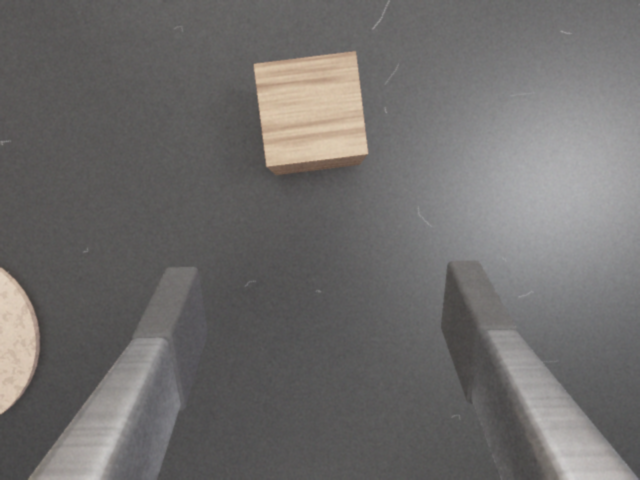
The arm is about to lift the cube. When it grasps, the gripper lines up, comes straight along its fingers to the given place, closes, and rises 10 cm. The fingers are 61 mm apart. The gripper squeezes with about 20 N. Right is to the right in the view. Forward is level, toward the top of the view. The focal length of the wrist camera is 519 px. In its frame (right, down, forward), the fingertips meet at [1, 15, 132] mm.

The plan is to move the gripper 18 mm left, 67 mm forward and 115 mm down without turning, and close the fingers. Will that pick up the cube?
No

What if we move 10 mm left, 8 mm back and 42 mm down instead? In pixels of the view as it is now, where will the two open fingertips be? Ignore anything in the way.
[200, 304] and [382, 300]

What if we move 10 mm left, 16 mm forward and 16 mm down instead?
[181, 235] and [396, 230]

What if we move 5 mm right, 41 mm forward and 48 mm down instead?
[249, 161] and [427, 157]

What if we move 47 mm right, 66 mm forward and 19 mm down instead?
[382, 61] and [597, 56]

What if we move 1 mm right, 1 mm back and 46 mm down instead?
[237, 284] and [415, 280]

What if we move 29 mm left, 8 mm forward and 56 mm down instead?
[159, 256] and [327, 252]

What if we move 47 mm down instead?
[234, 279] and [411, 275]

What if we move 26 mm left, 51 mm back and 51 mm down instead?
[164, 421] and [335, 418]
